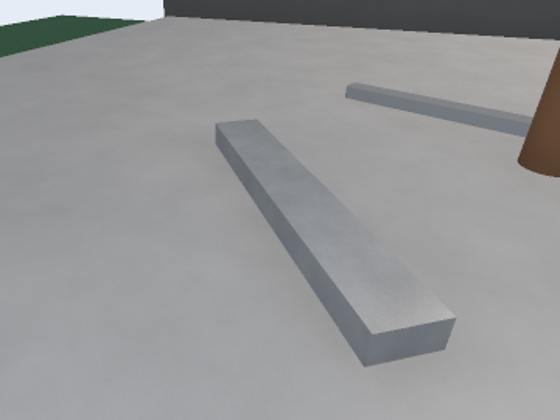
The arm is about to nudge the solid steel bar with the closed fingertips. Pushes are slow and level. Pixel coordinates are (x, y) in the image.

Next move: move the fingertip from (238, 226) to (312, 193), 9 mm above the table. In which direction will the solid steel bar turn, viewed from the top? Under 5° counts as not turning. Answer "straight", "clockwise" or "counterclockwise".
counterclockwise
